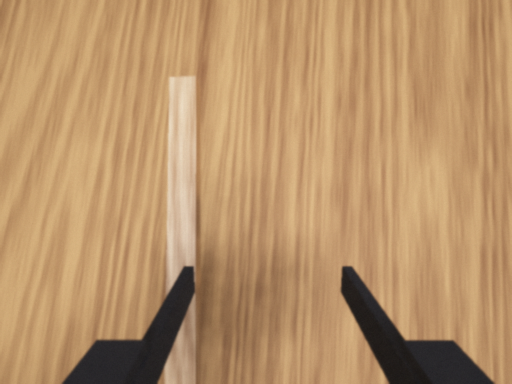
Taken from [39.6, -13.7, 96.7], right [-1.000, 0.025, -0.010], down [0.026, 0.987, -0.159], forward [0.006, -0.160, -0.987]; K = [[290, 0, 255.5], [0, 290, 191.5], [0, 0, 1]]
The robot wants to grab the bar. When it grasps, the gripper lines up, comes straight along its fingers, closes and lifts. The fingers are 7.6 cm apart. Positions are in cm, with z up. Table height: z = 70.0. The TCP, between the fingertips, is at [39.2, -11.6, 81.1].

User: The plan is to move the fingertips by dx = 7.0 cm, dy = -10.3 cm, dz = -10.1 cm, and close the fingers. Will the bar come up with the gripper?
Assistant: Yes.
